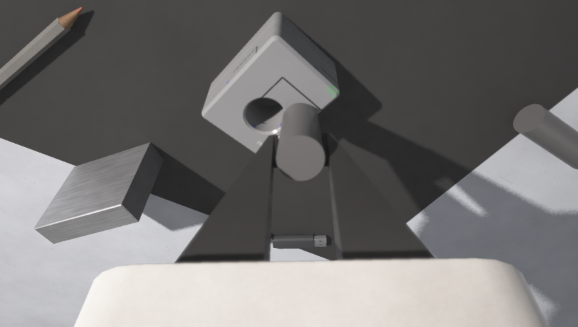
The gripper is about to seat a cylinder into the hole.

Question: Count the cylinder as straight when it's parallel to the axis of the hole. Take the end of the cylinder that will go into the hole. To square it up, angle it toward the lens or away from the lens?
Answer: Toward the lens

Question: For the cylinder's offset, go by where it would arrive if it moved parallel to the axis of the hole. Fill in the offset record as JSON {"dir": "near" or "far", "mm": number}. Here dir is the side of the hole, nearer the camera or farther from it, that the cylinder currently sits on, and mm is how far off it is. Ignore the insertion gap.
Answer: {"dir": "near", "mm": 2}

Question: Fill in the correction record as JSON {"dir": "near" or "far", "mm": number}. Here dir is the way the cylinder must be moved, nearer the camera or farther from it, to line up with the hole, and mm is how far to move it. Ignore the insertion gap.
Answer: {"dir": "far", "mm": 2}

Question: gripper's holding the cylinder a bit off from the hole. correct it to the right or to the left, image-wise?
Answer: to the left

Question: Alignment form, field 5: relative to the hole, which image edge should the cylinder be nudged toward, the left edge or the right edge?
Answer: Left edge

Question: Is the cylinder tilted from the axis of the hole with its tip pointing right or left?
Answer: Right

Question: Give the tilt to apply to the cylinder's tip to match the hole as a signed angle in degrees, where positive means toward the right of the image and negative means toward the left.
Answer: -2°

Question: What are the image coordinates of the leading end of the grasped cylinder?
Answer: (300, 120)

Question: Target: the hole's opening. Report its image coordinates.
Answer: (265, 116)

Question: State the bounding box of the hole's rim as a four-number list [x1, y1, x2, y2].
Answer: [245, 99, 285, 132]

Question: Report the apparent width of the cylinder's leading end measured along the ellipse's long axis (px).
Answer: 36 px

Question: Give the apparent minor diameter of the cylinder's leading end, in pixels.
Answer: 35 px

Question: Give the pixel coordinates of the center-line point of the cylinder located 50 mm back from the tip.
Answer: (300, 148)

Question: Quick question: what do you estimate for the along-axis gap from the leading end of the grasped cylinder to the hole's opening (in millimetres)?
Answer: 5 mm

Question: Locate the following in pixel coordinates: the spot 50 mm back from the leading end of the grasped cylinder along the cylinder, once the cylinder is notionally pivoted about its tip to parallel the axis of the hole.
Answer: (300, 178)

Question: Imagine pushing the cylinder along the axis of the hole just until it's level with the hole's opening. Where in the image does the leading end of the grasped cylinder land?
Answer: (300, 116)
